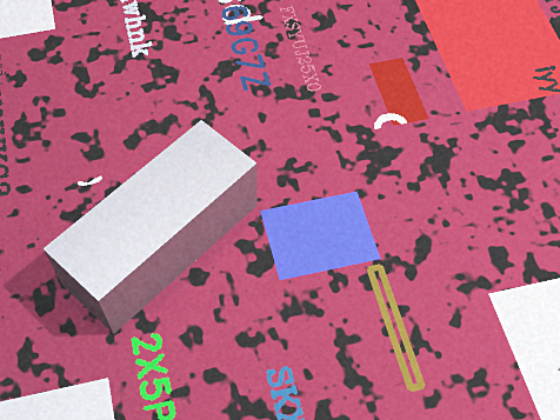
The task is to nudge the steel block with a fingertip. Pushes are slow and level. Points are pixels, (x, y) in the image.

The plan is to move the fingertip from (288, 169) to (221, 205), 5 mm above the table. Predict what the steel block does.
It slides along with almost no turn.
